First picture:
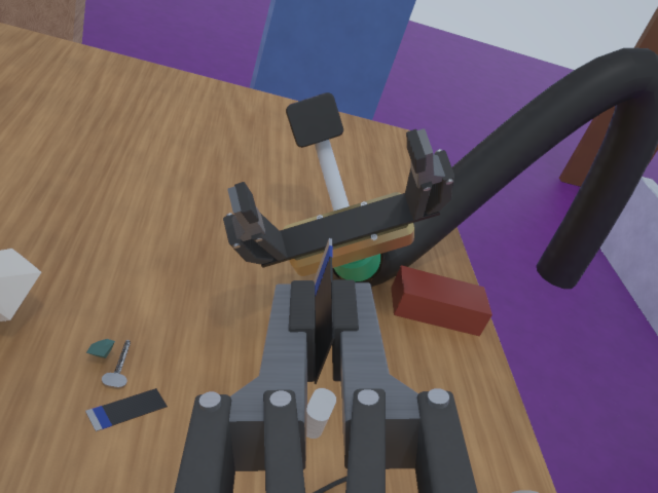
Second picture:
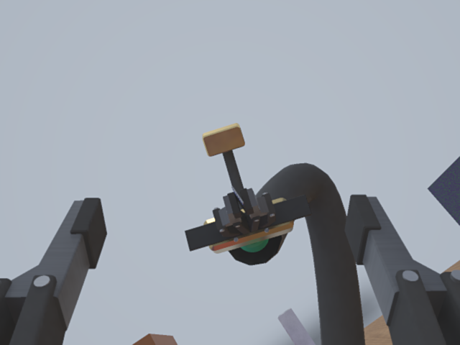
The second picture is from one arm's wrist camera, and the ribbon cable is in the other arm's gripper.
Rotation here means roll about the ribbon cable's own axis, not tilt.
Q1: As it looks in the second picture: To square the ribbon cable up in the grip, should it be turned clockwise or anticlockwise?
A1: clockwise
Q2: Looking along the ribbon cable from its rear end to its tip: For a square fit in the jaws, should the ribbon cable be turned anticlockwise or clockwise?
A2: anticlockwise
